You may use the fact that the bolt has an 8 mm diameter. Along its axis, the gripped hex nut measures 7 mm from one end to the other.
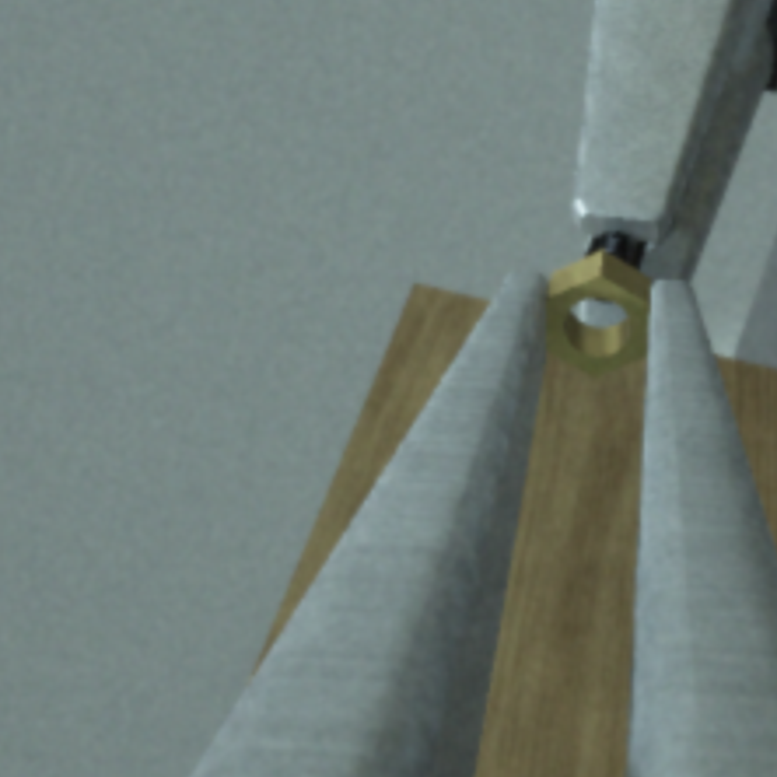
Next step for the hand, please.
Swing the gripped hex nut's rear end 7° left, pivoting on its leading end. Move the gripped hex nut 2.6 mm farther from the camera. Then guide it straight on.
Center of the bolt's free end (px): (605, 279)
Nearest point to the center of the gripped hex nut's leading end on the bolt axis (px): (592, 315)
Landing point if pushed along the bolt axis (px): (614, 264)
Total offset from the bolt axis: 2.6 mm
